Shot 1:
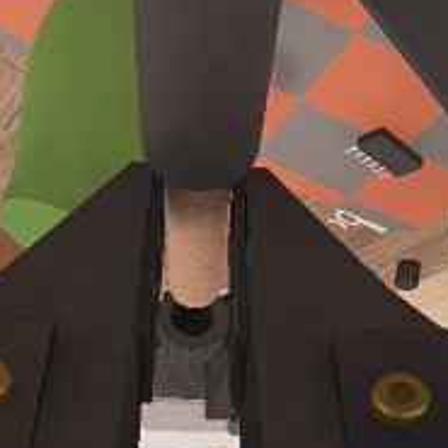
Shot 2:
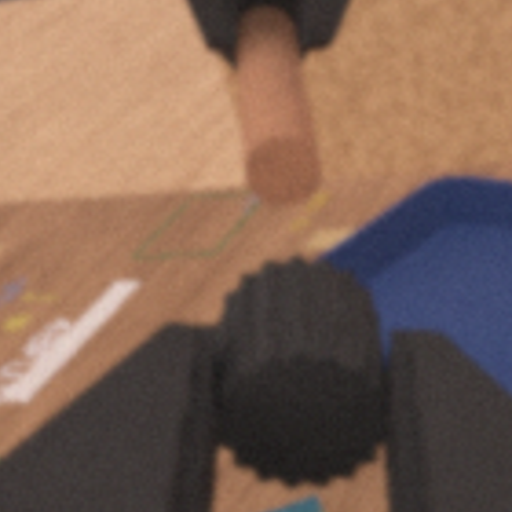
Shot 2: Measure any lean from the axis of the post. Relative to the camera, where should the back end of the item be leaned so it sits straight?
Toward the camera
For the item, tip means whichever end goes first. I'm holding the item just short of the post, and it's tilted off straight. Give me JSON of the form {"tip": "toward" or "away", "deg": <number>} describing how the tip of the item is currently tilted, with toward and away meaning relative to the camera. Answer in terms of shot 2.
{"tip": "toward", "deg": 3}
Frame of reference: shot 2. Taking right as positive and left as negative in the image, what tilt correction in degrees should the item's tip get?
-3°
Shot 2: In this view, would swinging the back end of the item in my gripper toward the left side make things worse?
Yes
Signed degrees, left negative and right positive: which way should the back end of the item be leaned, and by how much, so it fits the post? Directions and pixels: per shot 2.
+3°
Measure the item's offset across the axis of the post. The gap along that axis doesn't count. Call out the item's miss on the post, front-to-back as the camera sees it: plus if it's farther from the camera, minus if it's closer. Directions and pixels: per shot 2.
+3 mm
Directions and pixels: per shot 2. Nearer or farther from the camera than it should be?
farther
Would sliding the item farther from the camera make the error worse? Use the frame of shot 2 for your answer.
Yes
